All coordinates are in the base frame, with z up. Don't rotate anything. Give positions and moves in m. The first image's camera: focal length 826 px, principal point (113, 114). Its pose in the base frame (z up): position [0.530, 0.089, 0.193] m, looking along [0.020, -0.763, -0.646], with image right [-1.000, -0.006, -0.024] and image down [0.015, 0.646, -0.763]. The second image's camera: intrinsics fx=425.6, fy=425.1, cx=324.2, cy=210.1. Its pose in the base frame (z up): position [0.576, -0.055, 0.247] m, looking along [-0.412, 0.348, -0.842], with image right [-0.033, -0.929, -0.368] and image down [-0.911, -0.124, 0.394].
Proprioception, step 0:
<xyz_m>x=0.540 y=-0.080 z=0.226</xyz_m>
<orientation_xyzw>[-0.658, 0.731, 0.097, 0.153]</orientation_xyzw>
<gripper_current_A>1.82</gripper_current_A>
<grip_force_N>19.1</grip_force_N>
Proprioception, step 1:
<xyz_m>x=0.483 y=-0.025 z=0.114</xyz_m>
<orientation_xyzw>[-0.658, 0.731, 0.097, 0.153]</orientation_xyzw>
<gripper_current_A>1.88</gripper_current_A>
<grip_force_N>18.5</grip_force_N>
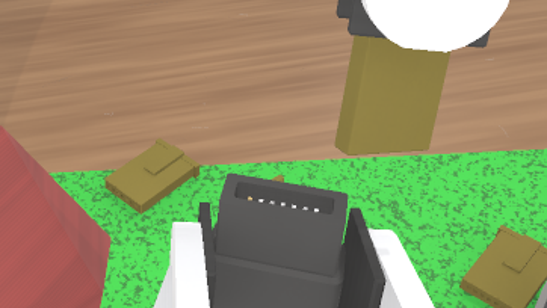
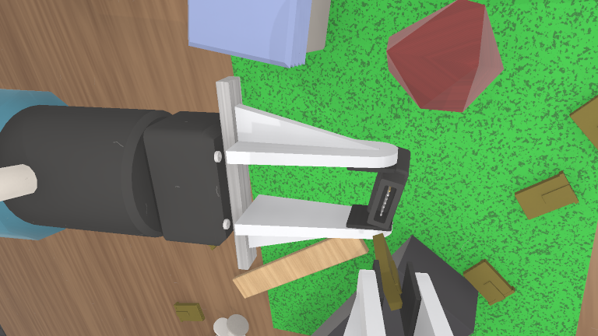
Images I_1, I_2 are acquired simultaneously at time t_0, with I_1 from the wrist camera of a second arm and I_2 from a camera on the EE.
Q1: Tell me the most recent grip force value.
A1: 18.5 N

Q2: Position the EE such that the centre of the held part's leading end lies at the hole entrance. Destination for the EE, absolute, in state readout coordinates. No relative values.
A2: x=0.499 y=-0.023 z=0.104
